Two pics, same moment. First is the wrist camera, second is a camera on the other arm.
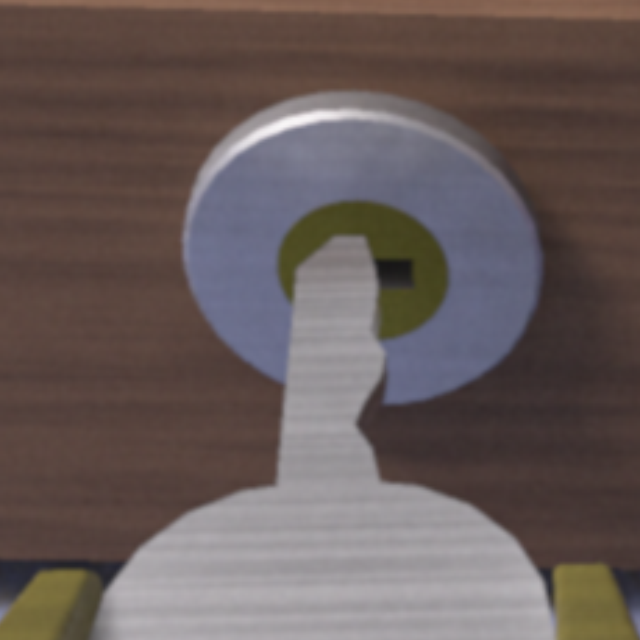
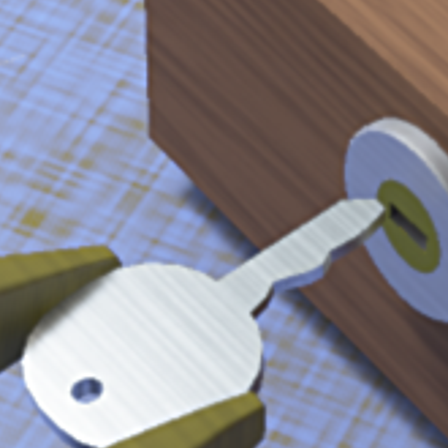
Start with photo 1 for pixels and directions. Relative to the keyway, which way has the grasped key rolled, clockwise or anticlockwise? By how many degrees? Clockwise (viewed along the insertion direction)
2° anticlockwise
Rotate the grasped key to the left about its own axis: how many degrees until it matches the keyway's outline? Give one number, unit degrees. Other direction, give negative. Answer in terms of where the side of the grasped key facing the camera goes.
-2
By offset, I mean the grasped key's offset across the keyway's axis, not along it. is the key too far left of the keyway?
yes
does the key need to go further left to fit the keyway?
no
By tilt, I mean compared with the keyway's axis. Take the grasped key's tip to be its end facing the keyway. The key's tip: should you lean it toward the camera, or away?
away
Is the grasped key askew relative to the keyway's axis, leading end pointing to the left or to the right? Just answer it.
Left
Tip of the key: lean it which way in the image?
Right
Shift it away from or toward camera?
Away
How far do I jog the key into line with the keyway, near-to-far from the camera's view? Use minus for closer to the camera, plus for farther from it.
+5.4 mm
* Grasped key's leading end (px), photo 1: (351, 248)
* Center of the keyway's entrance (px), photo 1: (363, 273)
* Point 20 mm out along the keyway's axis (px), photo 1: (341, 459)
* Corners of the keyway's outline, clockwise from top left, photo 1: (311, 256), (413, 258), (414, 290), (314, 288)
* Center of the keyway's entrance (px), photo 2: (408, 226)
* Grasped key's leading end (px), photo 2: (380, 209)
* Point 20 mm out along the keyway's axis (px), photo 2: (278, 296)
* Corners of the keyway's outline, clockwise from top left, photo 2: (390, 201), (427, 236), (426, 252), (389, 217)
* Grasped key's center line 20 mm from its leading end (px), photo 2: (250, 294)
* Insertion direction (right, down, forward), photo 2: [0.79, -0.44, 0.43]
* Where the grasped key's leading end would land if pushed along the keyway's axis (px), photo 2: (409, 193)
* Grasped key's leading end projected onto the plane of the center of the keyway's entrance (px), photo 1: (356, 209)
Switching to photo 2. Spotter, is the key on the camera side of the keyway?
Yes
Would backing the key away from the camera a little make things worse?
No
